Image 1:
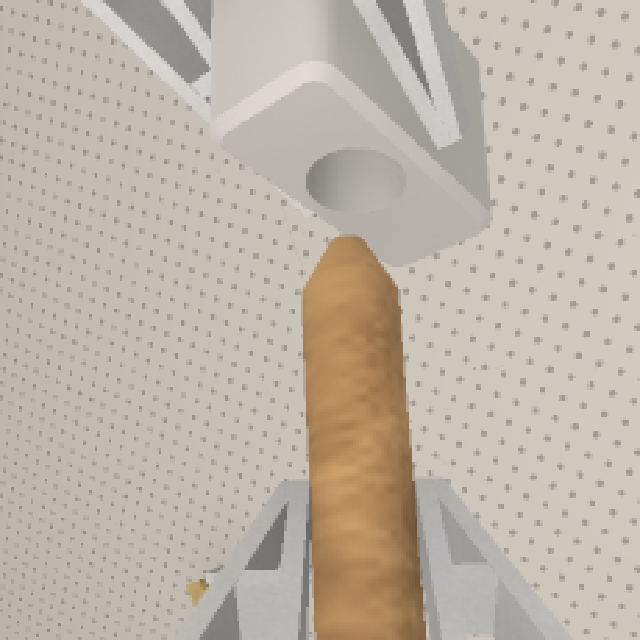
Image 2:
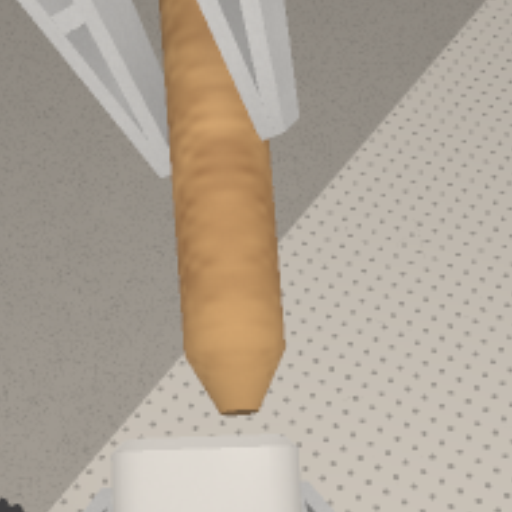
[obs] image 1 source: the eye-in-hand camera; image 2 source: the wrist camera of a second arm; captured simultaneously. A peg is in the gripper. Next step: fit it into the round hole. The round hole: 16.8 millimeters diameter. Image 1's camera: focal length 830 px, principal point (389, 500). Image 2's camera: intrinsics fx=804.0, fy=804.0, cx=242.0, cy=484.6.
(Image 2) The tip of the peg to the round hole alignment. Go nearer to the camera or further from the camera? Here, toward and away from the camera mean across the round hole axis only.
nearer
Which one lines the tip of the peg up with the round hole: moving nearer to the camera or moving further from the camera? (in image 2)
nearer
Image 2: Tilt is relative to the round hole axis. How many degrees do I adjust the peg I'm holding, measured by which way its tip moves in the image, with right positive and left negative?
-2.0°
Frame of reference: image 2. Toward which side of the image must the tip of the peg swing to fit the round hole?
Left
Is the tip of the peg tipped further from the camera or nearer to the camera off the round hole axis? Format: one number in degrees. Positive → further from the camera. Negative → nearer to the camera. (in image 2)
0.0
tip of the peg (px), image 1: (347, 245)
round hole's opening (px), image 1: (356, 182)
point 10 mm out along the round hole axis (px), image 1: (357, 235)
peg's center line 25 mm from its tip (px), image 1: (355, 377)
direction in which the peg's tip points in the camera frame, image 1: [-0.07, -0.95, 0.29]
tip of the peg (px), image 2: (239, 412)
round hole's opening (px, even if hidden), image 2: (203, 452)
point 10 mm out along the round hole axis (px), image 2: (200, 388)
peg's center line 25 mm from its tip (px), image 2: (228, 260)
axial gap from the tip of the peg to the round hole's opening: 6.7 mm
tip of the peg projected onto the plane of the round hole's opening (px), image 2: (241, 454)
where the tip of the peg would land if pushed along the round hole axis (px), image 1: (346, 211)
